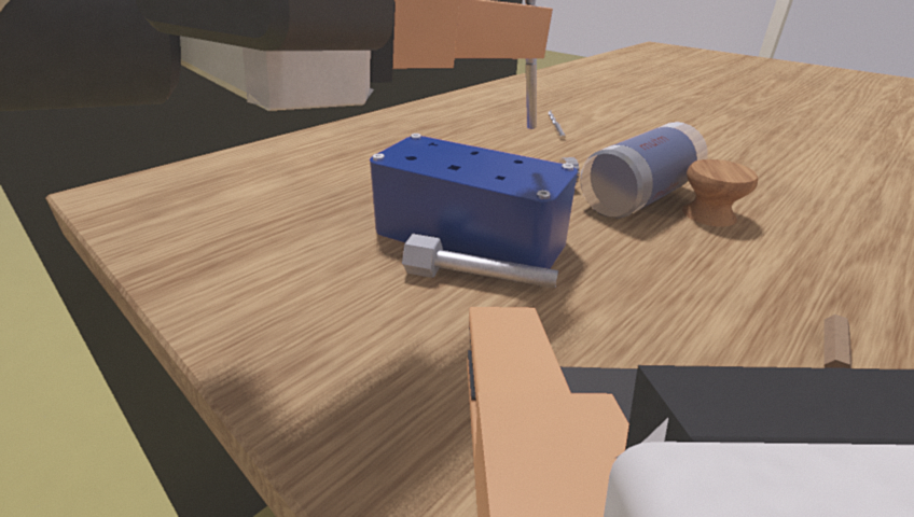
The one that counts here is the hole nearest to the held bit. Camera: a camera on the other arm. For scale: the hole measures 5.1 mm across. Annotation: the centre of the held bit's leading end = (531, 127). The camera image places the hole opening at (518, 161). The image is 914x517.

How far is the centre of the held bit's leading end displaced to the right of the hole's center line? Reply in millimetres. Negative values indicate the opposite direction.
+5.0

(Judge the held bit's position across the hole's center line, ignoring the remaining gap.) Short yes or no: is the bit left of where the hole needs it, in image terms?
No

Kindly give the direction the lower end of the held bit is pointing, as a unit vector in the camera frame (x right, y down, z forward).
[0.11, 0.77, 0.63]

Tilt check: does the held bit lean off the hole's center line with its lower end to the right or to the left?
Right

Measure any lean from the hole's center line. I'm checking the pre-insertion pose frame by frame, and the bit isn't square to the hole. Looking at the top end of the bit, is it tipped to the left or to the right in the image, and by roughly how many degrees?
To the left, about 6.0°

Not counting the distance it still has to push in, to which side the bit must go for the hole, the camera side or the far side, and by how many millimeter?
To the far side, 4.8 mm.

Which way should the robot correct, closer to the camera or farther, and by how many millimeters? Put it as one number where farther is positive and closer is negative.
+4.8 mm

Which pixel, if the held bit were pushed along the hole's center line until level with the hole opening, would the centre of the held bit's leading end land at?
(527, 166)

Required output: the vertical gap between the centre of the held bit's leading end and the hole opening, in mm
19.7

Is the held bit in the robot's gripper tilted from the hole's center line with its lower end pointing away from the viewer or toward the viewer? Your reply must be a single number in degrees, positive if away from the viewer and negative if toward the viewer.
+7.0

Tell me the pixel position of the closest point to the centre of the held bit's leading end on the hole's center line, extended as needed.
(521, 124)

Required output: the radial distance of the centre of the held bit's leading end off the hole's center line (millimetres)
6.9
